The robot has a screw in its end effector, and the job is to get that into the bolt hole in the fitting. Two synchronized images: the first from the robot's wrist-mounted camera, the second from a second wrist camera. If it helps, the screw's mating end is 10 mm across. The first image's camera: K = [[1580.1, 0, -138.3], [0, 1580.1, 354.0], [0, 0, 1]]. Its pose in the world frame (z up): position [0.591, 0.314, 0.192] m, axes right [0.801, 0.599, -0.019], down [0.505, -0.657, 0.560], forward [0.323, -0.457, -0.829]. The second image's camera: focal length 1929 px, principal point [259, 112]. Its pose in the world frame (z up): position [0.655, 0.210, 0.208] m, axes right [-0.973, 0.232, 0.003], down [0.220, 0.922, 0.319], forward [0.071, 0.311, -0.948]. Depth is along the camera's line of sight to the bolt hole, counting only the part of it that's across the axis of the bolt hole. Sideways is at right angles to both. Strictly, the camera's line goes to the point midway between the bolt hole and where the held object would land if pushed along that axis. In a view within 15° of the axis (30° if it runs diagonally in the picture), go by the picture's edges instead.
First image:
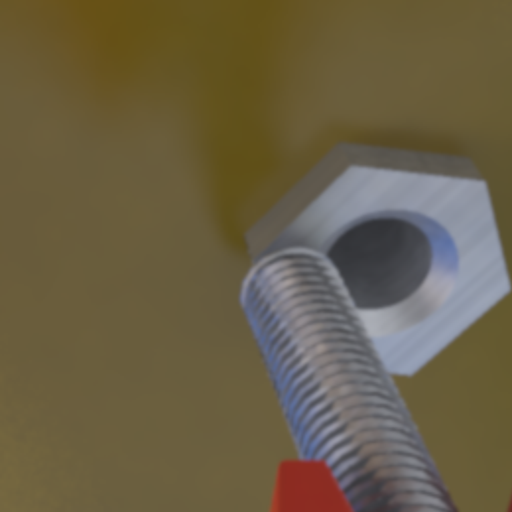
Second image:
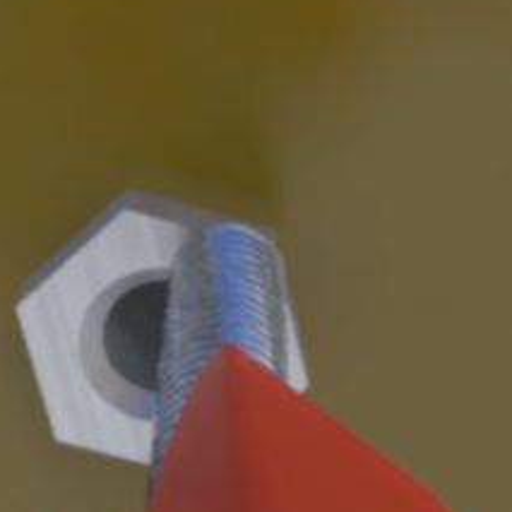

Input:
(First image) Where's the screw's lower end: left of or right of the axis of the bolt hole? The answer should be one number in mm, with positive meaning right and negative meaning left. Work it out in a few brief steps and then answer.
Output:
Tip at [289, 288], bolt hole at [382, 274]
Gap along the axis ≈ 1.8 mm
Pushed straight in, it lands at [285, 278]
Its miss has a component of 90.1 px left
Scale that way ≈ 10.41 px/mm
Offset = 90.1 / 10.41 = 8.7 mm
Final answer: -8.7

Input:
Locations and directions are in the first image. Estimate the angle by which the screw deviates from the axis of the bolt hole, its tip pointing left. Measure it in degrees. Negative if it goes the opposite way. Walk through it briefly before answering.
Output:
Tip at [289, 288]
30 mm back along its center line: [370, 473]
If it were straight, that would be at [363, 476]
The difference has a component of 8.2 px right
At about 12.39 px/mm, that's 8.2 / 12.39 = 0.7 mm
Its tail end leans asin(0.7 / 30) = 1° that way, so its tip points left
Final answer: +1

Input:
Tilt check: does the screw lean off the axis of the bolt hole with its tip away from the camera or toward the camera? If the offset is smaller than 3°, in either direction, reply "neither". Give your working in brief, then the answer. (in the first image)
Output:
Tip at [289, 288]
30 mm back along its center line: [370, 473]
If it were straight, that would be at [363, 476]
The difference has a component of 0.4 px toward the camera
At about 9.19 px/mm, that's 0.4 / 9.19 = 0.0 mm
Its tail end leans asin(0.0 / 30) = 0° that way
Final answer: neither
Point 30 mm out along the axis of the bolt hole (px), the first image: [472, 459]
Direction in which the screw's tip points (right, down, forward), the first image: [0.00, -0.55, 0.84]
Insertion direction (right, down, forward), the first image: [0.02, -0.56, 0.83]
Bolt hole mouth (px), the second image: [163, 346]
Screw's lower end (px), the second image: [227, 273]
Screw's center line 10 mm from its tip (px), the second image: [225, 325]
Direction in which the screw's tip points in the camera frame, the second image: [0.00, -0.34, 0.94]
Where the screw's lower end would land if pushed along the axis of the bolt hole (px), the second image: [227, 265]
